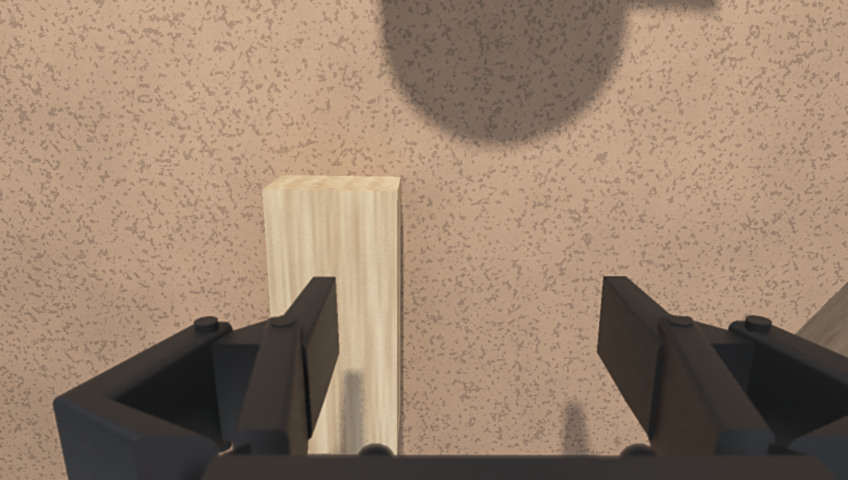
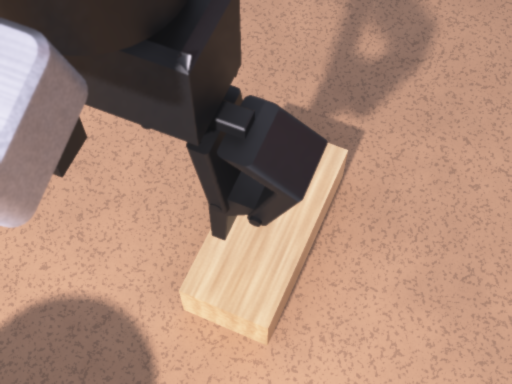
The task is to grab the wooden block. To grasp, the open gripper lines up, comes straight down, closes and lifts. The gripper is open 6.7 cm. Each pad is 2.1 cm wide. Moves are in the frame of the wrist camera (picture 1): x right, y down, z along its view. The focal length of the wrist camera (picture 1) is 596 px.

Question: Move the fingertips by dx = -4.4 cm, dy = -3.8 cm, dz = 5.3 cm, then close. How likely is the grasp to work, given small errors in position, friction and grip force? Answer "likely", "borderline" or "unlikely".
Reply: likely

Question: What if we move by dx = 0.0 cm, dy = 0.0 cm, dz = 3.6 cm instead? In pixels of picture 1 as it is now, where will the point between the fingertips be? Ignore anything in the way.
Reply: (460, 299)

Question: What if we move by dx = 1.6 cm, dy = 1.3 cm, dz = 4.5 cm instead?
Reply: (505, 338)
